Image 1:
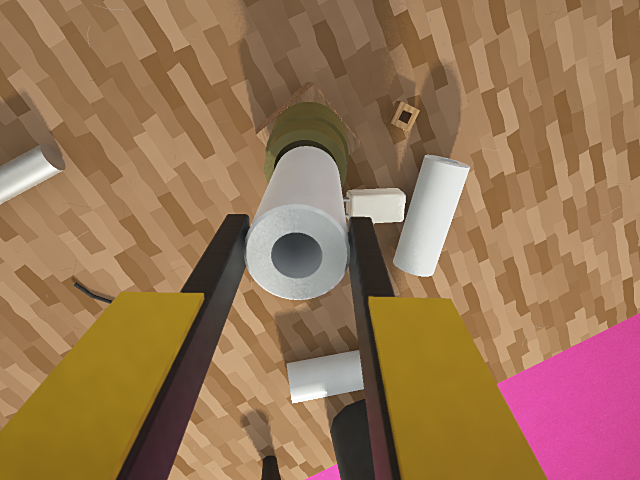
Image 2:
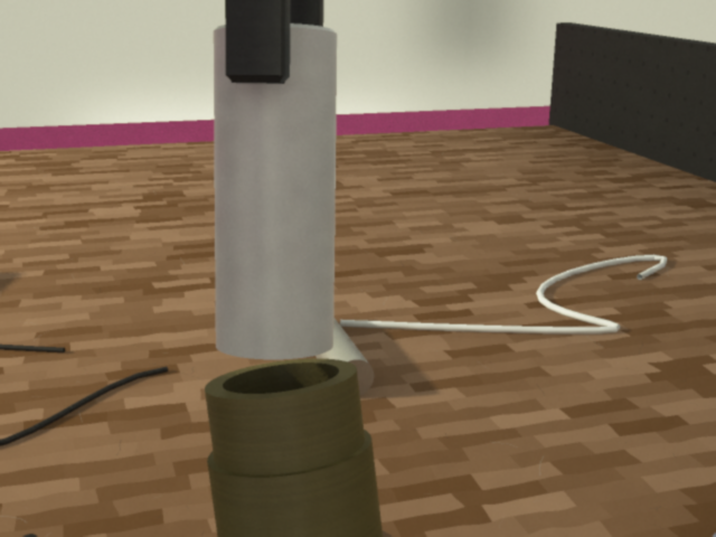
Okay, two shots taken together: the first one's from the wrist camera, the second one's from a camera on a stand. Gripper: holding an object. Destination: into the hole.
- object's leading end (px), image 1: (306, 179)
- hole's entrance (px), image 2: (281, 377)
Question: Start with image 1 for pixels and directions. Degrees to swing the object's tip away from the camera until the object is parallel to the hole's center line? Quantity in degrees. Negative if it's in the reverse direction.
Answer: -7
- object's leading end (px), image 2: (274, 345)
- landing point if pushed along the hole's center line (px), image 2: (279, 378)
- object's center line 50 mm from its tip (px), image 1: (302, 213)
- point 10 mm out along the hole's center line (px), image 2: (276, 343)
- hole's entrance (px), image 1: (305, 171)
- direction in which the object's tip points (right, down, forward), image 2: [-0.02, 0.99, 0.15]
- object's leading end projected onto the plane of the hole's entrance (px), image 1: (307, 171)
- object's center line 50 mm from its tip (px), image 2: (275, 169)
